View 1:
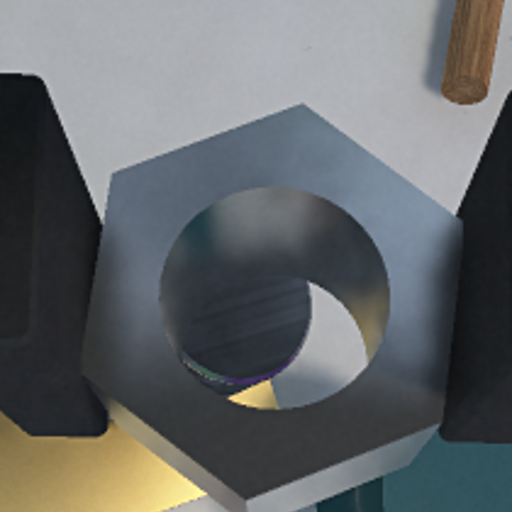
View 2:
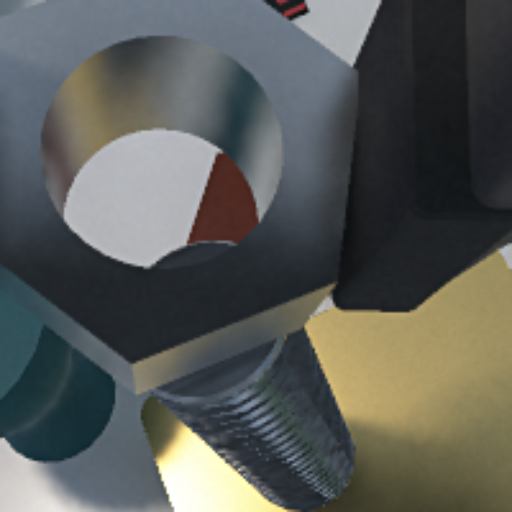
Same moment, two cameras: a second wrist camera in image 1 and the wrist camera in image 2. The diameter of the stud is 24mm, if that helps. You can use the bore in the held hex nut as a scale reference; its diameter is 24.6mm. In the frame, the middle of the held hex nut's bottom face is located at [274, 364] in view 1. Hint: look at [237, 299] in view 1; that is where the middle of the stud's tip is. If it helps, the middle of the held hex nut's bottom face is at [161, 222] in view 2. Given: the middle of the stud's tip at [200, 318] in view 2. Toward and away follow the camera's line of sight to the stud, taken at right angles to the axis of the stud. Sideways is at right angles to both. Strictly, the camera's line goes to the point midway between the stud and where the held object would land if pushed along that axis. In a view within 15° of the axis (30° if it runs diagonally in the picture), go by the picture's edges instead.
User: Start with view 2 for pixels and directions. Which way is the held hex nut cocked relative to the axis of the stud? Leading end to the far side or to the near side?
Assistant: far side
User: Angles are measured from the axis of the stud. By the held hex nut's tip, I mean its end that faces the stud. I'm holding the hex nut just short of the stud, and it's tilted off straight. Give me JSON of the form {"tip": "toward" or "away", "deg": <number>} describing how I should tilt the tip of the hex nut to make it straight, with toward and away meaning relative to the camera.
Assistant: {"tip": "toward", "deg": 19}
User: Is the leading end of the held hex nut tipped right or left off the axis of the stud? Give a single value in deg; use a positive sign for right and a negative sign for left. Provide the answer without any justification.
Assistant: -11
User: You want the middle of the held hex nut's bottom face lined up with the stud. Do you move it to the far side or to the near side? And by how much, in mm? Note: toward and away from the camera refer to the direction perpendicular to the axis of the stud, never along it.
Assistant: near side, 10.0 mm
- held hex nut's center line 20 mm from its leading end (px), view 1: [275, 297]
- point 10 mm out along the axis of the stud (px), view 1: [260, 280]
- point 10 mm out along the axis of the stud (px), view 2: [176, 285]
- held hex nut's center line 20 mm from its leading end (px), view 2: [161, 151]
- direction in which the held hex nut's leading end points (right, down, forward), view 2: [-0.03, 0.10, 0.99]
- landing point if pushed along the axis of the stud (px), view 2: [180, 252]
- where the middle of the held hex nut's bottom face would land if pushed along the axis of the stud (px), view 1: [255, 373]
